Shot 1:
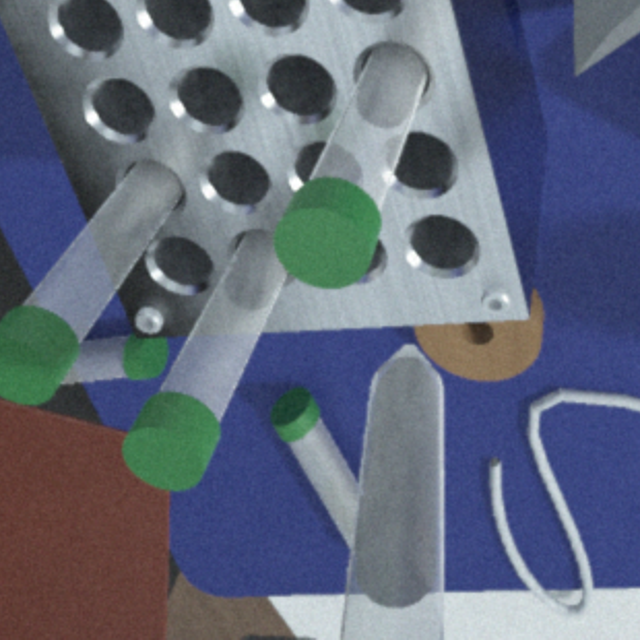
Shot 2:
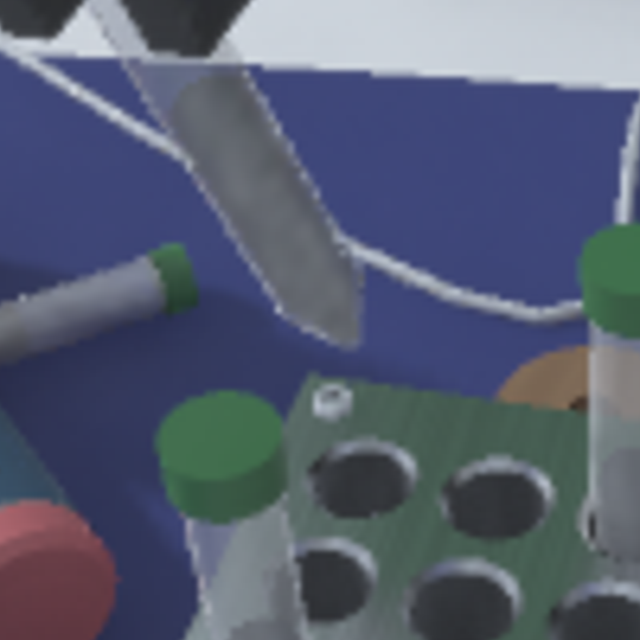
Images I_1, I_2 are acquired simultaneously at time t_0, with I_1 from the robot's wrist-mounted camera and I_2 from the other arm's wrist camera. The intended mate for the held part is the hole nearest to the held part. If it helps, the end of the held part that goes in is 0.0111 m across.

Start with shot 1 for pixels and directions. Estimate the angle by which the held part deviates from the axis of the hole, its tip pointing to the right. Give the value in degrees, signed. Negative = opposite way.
-7

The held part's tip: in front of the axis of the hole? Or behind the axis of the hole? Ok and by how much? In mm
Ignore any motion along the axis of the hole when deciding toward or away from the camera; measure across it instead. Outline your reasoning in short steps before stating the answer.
Shot 1: tip at (409, 352), hole at (441, 247)
Shot 2: tip at (351, 340), hole at (361, 478)
Let g be the gap along the axis, d the offset away from shot 1's camera, and s the offset to the right in shot 1
s ≈ -1.0 mm
In shot 1 it looks 16.9 mm out along the axis: 0.68 g + 0.73 d = 16.9
In shot 2 it looks 1.0 mm across the axis (right is positive): 0.73 d - 0.68 s = 1.0
Solving: g = 24.4 mm, d = 0.4 mm
Answer: behind, 0.4 mm

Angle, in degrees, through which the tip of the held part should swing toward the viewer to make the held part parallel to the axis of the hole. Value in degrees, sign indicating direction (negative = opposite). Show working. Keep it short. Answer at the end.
If it were straight, the held part would be seen about 49° from end-on
It's seen about 32° from end-on
Its tail end leans 49 - 32 = 17° toward the viewer, so its tip points away from the viewer
Answer: +17

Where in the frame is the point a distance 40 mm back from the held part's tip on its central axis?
(397, 552)

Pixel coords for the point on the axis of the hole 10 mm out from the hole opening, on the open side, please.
(431, 286)

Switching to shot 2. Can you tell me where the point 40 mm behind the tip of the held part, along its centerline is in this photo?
(217, 119)

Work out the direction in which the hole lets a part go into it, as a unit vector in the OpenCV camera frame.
[0.00, 0.75, 0.66]

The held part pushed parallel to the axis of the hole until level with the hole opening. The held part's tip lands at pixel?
(368, 479)

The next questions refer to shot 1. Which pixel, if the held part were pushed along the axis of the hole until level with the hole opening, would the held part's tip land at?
(435, 247)
